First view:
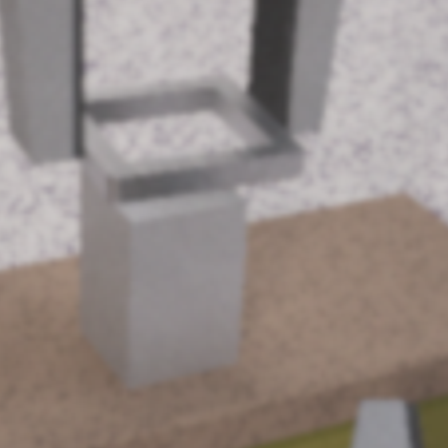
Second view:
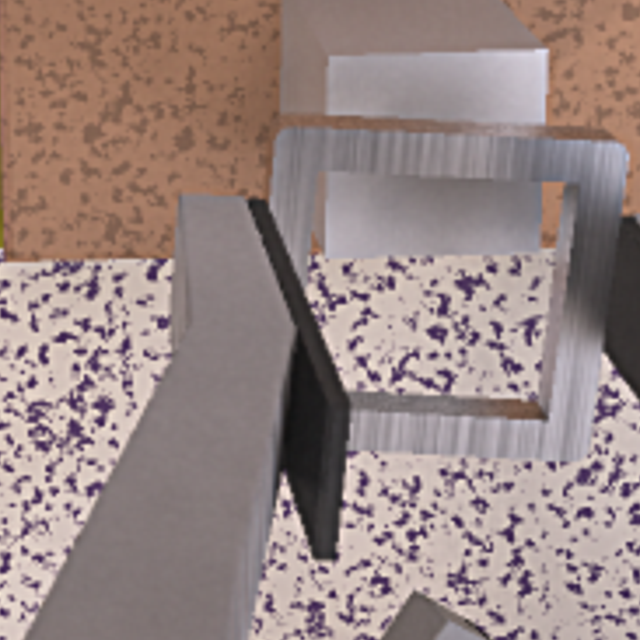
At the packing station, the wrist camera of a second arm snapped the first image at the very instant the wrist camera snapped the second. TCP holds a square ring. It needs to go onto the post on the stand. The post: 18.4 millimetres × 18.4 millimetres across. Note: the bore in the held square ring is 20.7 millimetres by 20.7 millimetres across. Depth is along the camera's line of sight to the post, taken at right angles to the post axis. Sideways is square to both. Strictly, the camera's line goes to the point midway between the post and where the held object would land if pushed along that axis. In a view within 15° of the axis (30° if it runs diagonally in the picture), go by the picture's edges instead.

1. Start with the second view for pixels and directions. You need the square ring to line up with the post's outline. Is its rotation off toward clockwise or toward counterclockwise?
It's off toward clockwise.
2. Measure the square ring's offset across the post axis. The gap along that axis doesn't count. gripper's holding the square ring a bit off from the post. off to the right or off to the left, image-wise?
to the left
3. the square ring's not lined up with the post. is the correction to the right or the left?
to the right
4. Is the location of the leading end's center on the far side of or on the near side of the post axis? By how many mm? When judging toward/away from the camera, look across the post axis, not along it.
far side, 5.3 mm
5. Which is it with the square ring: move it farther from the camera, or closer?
Move it closer to the camera, 5.3 mm.
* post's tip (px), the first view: [163, 184]
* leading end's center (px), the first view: [172, 149]
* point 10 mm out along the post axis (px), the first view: [165, 121]
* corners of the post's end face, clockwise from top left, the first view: [79, 168], [191, 150], [248, 200], [131, 222]
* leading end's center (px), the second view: [425, 279]
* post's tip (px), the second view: [435, 155]
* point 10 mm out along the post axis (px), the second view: [460, 194]
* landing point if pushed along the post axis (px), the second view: [403, 240]
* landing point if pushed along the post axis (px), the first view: [170, 209]
